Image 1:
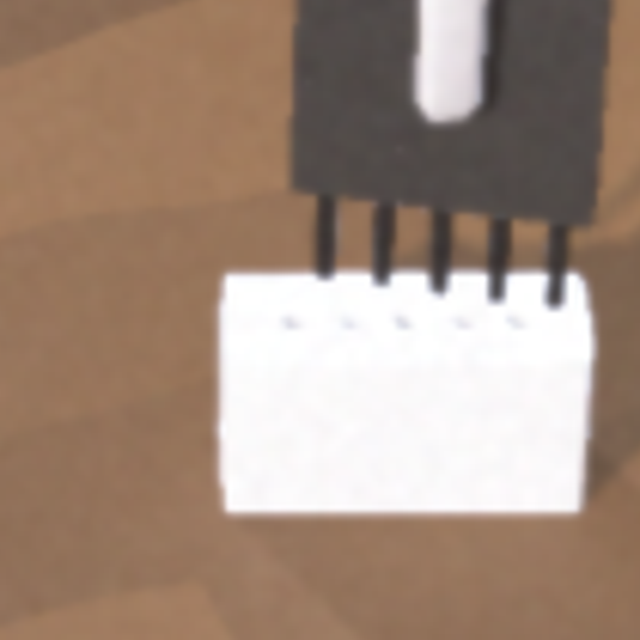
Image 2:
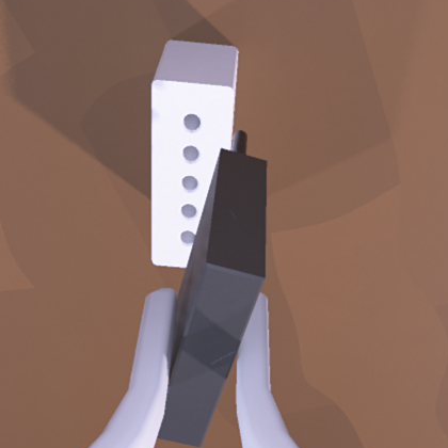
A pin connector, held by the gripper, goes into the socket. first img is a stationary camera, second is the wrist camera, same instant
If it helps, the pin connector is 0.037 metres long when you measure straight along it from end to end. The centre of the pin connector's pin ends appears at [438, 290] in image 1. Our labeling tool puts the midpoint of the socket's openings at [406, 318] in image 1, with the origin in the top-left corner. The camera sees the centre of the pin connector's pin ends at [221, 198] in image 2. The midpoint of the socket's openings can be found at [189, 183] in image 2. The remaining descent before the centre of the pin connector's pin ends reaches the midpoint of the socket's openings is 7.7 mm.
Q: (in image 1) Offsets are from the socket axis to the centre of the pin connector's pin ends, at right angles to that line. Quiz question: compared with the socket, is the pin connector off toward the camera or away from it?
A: Toward it
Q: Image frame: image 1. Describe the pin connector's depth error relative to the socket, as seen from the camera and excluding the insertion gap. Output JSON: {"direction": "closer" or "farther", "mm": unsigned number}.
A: {"direction": "closer", "mm": 5}
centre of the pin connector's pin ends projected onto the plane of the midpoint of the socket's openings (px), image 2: [224, 174]
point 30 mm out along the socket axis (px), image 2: [168, 296]
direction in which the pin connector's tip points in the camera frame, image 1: [0.03, 0.83, 0.55]
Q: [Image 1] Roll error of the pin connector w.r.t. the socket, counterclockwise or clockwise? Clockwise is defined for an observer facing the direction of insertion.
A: clockwise
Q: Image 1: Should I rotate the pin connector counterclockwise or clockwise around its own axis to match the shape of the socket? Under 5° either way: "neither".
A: counterclockwise
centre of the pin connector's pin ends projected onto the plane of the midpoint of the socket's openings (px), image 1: [435, 357]
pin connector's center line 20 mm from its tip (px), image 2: [213, 275]
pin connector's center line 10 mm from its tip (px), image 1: [443, 202]
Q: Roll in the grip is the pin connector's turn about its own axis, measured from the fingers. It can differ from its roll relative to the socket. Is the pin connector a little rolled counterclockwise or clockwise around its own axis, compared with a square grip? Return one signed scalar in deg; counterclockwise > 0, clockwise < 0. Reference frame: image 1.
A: -16.6
